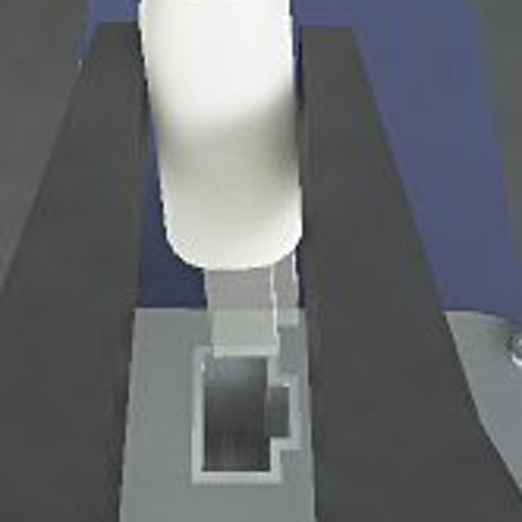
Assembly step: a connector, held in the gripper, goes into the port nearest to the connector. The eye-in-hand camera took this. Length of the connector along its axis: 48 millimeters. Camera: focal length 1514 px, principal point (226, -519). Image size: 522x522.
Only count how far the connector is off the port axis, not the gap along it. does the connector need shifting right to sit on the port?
no
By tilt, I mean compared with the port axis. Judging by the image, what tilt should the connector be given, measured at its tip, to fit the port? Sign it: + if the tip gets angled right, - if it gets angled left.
-5°
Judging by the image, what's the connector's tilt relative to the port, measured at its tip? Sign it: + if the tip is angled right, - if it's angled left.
5°
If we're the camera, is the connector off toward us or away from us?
away from us
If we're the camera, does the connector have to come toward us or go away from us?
toward us
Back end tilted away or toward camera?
away
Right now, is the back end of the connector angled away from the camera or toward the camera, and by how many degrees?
Away from the camera, 6 degrees
